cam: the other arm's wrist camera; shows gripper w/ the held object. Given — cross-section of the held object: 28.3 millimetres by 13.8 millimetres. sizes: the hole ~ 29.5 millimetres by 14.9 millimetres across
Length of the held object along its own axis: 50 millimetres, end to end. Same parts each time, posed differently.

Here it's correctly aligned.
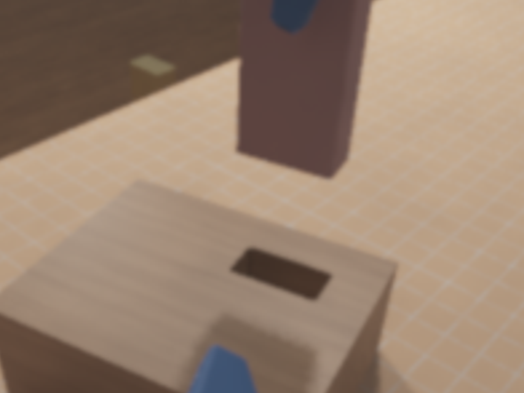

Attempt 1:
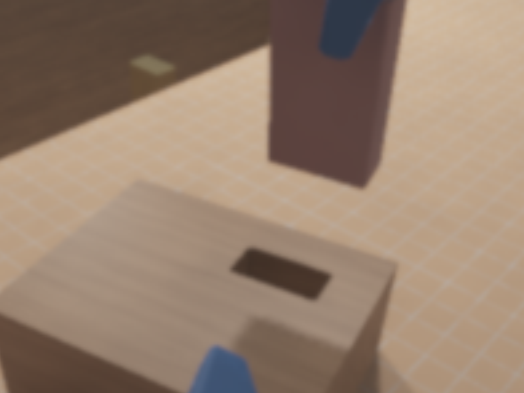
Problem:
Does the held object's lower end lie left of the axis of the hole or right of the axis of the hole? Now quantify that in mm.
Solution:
Right, 9 mm
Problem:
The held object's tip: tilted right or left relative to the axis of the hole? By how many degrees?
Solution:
Right, 2°
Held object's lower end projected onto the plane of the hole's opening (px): (309, 275)
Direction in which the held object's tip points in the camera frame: [0.02, 0.69, 0.72]

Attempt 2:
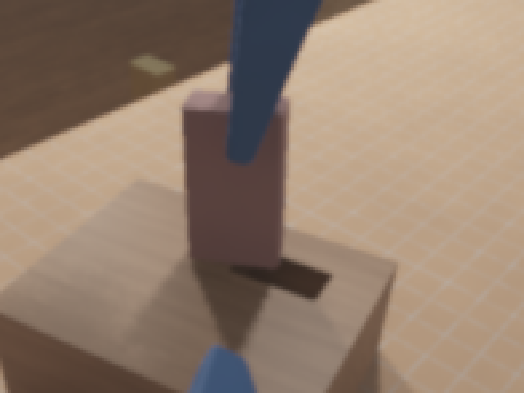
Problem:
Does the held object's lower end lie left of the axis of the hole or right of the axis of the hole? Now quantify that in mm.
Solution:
Left, 14 mm
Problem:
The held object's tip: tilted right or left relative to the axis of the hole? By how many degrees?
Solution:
Right, 2°
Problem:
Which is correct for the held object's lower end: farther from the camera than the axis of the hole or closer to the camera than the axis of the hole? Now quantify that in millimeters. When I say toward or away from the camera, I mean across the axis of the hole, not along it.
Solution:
Farther, 7 mm
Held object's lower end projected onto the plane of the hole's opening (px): (236, 254)
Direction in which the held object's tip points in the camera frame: [0.00, 0.80, 0.60]

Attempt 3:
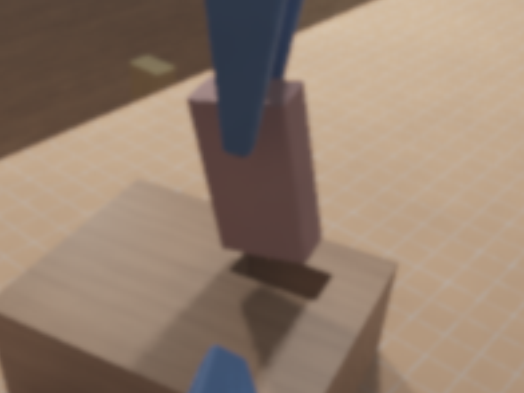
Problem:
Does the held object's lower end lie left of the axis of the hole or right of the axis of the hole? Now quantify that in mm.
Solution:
Left, 4 mm
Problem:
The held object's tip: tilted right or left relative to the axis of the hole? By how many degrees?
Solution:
Right, 12°
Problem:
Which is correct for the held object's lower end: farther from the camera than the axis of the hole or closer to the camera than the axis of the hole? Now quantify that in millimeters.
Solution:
Farther, 1 mm
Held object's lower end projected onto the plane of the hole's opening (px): (269, 270)
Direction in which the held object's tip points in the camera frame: [0.17, 0.75, 0.64]

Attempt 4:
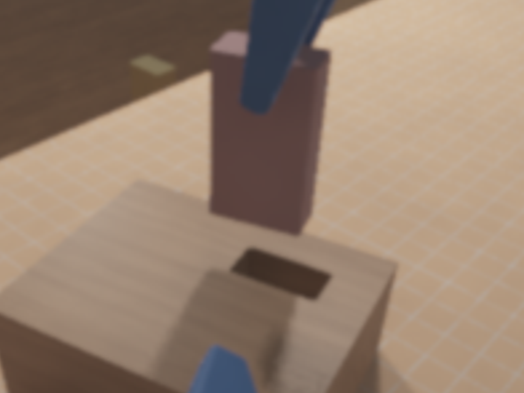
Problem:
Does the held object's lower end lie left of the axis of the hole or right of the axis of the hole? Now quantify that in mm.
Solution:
Left, 7 mm
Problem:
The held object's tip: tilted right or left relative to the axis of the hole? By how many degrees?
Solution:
0°
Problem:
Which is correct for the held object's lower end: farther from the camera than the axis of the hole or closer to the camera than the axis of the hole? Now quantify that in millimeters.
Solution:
Farther, 4 mm
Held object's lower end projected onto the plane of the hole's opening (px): (257, 263)
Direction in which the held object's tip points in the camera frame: [-0.03, 0.76, 0.65]

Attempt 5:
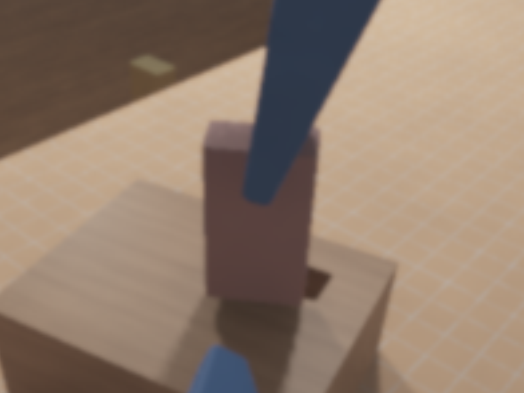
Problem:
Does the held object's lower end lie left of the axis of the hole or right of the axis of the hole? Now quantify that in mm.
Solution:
Left, 7 mm
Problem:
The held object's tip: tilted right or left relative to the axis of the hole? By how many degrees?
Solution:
Right, 1°
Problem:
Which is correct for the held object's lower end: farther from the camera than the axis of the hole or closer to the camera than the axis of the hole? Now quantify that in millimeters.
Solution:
Closer, 12 mm
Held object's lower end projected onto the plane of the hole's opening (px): (255, 295)
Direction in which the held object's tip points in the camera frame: [-0.01, 0.74, 0.67]

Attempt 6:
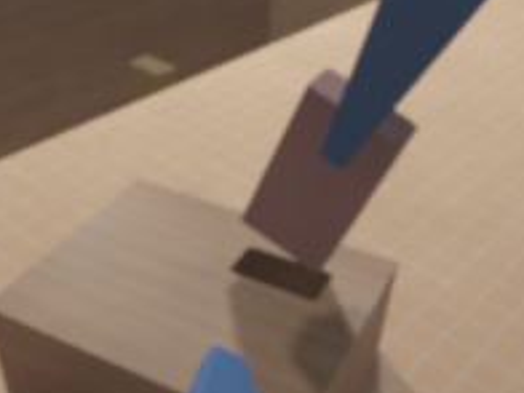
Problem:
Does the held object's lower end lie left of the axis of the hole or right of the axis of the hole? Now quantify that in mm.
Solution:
Right, 1 mm
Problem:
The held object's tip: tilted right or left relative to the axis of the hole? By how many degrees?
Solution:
Left, 18°
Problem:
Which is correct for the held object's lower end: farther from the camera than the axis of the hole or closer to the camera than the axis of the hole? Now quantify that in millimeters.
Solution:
Farther, 3 mm
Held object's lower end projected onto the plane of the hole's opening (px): (285, 266)
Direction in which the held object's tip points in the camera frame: [-0.33, 0.61, 0.72]

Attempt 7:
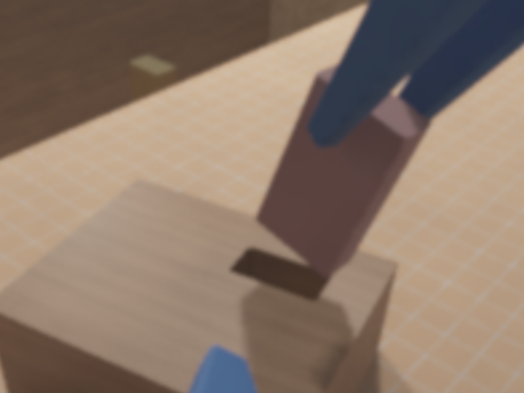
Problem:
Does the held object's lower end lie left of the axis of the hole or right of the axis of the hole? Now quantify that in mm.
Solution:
Right, 5 mm
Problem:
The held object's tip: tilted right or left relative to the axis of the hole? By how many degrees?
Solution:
Left, 15°
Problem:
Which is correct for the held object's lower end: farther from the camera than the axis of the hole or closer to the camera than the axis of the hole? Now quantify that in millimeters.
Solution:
Closer, 2 mm
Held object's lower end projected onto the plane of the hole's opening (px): (298, 279)
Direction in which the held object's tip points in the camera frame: [-0.28, 0.65, 0.71]
